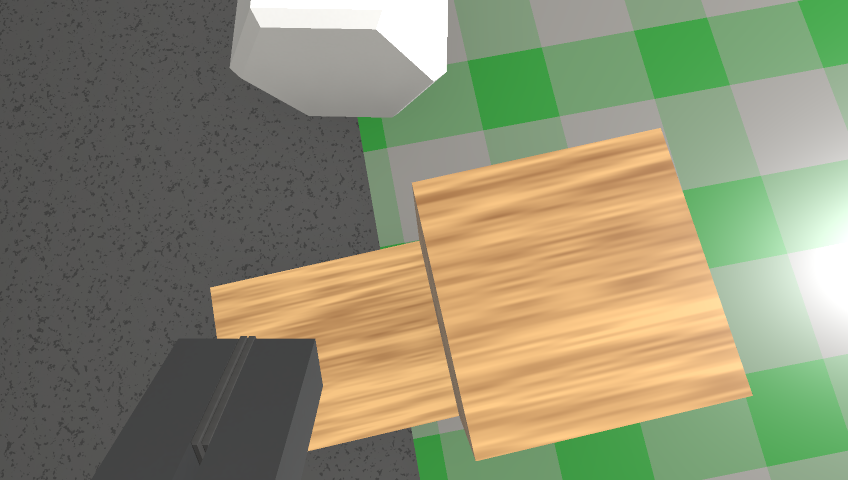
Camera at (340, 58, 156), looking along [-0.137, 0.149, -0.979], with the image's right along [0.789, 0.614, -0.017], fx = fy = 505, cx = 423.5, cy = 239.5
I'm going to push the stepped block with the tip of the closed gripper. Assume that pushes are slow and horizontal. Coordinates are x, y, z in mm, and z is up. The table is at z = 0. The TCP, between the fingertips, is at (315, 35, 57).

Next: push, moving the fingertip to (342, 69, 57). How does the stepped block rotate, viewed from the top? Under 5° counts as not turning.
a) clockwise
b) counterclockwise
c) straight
c

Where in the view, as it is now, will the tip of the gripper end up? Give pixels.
(473, 309)

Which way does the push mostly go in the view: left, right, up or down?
right

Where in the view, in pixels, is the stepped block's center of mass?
(495, 309)

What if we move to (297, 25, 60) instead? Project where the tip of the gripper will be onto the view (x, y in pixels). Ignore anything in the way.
(144, 345)

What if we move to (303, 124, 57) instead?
(482, 0)
